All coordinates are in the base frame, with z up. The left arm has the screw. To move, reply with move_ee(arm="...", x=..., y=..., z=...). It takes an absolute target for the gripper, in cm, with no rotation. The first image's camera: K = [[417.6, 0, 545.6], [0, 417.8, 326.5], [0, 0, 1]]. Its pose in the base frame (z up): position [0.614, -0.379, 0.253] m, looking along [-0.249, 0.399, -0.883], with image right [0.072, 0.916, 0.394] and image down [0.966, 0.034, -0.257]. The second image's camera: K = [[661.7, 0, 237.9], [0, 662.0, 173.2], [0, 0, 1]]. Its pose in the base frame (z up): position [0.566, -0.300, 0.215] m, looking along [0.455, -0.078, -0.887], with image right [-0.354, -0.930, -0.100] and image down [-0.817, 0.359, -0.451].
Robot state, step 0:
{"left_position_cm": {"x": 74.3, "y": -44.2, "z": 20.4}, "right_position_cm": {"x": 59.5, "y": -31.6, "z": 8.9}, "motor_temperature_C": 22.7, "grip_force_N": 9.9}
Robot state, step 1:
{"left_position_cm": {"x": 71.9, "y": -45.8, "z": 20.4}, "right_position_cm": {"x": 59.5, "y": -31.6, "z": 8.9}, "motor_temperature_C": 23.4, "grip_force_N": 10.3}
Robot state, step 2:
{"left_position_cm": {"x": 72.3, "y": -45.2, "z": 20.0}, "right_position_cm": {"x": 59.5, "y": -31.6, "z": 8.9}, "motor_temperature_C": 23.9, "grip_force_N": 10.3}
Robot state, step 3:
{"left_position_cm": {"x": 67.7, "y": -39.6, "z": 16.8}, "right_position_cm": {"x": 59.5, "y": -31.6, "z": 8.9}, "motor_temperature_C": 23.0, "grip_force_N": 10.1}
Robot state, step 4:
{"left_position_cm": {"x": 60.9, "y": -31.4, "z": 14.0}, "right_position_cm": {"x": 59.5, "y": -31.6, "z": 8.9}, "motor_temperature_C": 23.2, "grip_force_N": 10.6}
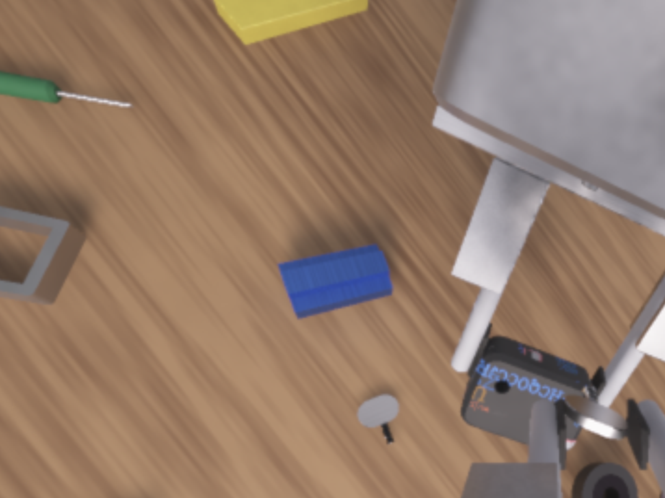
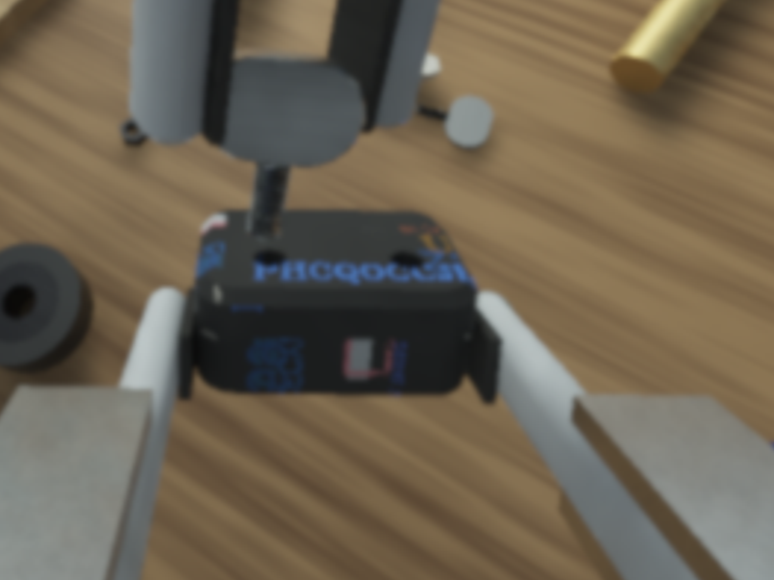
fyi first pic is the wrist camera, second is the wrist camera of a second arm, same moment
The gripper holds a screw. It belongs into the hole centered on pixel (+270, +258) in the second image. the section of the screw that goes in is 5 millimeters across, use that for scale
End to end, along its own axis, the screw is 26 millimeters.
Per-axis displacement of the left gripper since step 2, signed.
{"x": -11.4, "y": 13.8, "z": -6.0}

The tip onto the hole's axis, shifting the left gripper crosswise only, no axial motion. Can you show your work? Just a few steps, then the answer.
Now at {"x": 60.9, "y": -31.4, "z": 14.0}
Move by {"x": 1.1, "y": -0.5, "z": -1.1}
x: 60.9 + 1.1 = 62.0
y: -31.4 - 0.5 = -31.9
z: 14.0 - 1.1 = 12.9
Final answer: move_ee(arm="left", x=62.0, y=-31.9, z=12.9)

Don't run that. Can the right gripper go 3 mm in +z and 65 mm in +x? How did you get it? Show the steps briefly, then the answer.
Now at {"x": 59.5, "y": -31.6, "z": 8.9}
Move by {"x": 6.5, "y": 0.0, "z": 0.3}
x: 59.5 + 6.5 = 66.0
y: -31.6 + 0.0 = -31.6
z: 8.9 + 0.3 = 9.2
Final answer: move_ee(arm="right", x=66.0, y=-31.6, z=9.2)

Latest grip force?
10.6 N
